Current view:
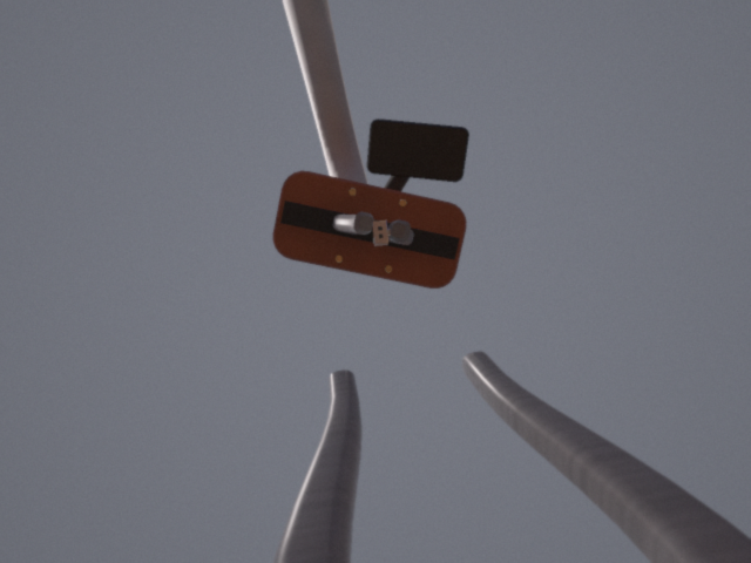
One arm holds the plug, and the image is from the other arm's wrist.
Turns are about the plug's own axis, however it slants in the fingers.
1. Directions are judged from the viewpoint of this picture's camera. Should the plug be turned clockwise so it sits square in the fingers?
yes
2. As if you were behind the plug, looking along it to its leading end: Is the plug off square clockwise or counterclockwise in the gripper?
clockwise
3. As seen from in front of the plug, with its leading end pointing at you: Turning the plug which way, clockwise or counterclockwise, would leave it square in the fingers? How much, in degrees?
18° clockwise
